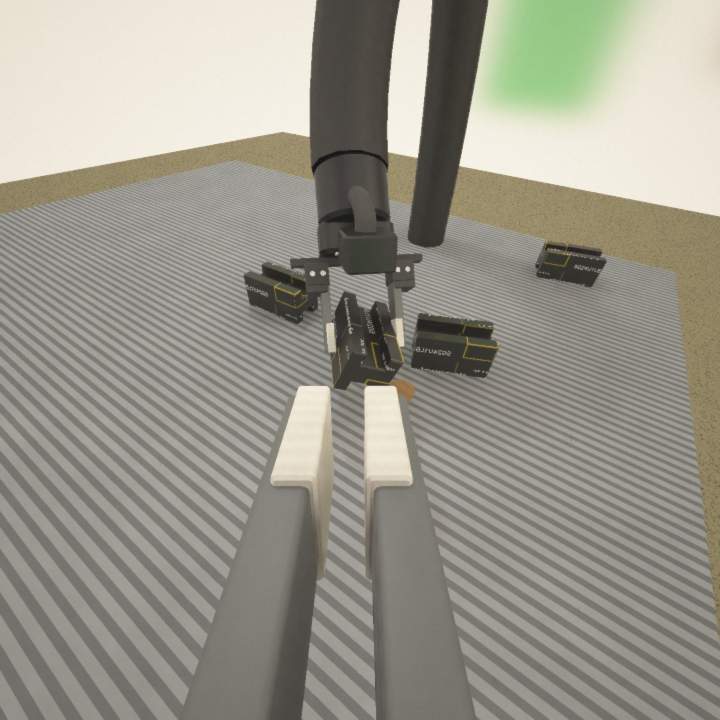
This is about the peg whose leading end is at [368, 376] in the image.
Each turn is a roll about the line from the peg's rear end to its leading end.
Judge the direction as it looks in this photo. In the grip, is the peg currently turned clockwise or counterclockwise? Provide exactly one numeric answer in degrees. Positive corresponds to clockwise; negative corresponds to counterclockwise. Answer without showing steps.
20

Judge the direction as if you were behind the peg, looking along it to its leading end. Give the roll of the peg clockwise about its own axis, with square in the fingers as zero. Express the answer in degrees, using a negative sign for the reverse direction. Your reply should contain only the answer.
-20

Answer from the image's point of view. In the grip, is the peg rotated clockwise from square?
yes

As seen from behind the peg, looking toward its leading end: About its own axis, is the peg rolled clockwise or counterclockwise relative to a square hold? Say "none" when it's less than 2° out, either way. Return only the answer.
counterclockwise
